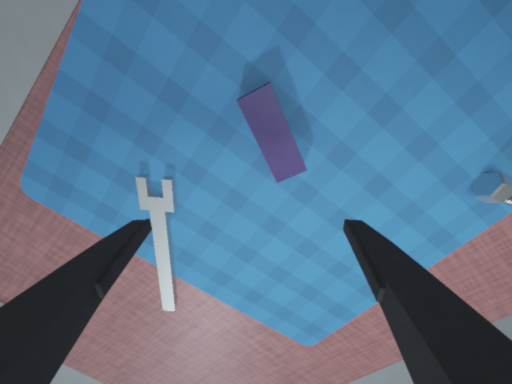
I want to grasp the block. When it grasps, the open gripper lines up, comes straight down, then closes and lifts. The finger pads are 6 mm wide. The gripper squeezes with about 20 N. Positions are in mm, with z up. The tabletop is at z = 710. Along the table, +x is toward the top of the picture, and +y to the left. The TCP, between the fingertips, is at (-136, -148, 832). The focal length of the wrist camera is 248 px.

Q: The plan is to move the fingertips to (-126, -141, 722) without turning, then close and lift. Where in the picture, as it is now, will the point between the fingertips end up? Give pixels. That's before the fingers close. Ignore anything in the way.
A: (246, 140)

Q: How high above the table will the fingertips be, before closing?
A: 12 mm

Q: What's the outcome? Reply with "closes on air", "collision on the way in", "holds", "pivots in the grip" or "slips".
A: holds

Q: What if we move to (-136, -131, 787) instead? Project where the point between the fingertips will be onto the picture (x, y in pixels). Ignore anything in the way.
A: (223, 183)

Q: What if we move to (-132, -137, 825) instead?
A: (222, 208)
